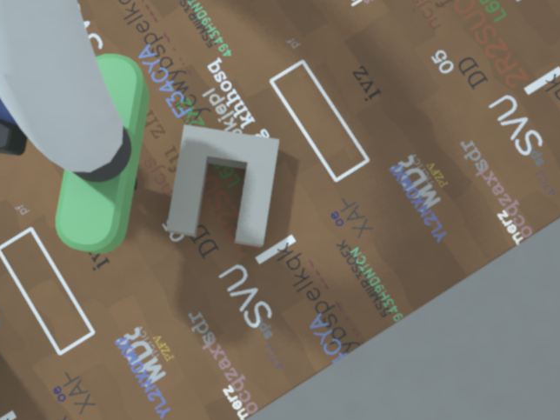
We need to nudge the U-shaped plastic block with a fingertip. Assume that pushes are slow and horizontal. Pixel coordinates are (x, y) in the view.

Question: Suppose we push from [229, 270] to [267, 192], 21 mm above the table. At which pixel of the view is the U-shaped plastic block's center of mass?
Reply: [224, 181]

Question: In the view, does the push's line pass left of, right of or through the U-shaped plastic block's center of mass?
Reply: Right of it

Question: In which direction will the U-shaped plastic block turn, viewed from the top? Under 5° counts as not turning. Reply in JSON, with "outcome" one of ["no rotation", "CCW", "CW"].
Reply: {"outcome": "CCW"}
